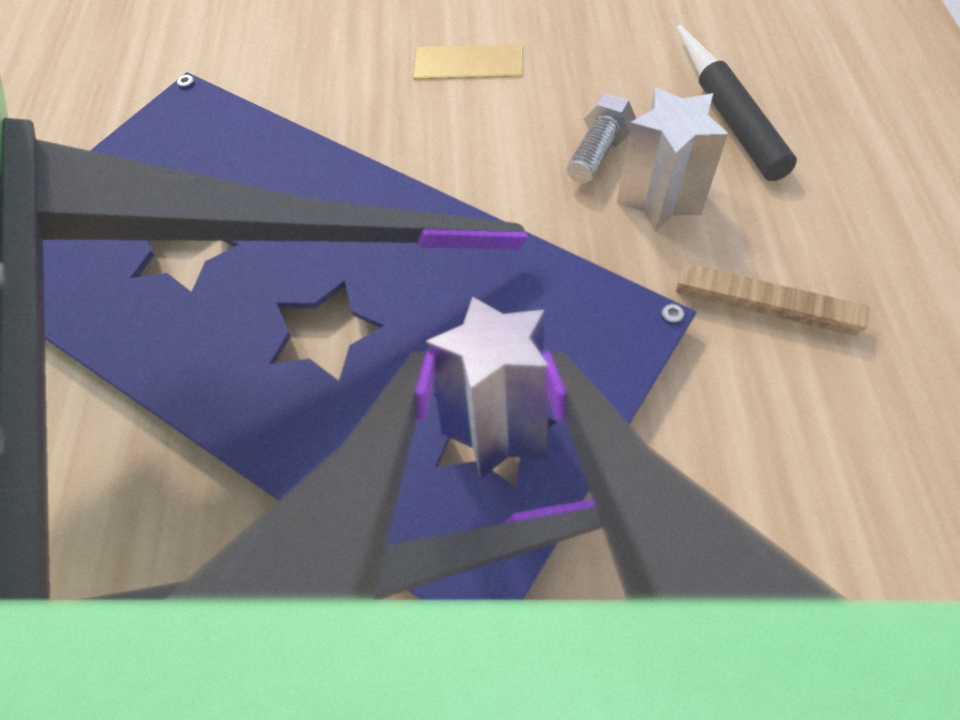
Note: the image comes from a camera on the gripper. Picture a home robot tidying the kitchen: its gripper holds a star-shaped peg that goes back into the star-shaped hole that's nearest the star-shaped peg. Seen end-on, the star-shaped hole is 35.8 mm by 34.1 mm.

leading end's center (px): (498, 432)
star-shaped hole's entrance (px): (489, 426)
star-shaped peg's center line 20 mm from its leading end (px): (495, 383)
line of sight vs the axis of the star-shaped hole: 25 degrees
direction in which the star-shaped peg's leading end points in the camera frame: [0.06, 0.68, 0.73]
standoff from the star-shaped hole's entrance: 6.6 mm
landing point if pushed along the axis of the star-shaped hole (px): (499, 442)

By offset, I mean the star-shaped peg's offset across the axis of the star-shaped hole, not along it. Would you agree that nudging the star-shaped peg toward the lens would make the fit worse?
Yes

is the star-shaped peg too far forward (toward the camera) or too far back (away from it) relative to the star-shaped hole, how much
too far forward, 5.1 mm

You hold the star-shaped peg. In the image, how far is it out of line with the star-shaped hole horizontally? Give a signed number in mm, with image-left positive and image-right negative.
-2.3 mm

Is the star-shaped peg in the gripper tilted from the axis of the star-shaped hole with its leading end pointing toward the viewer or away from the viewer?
toward
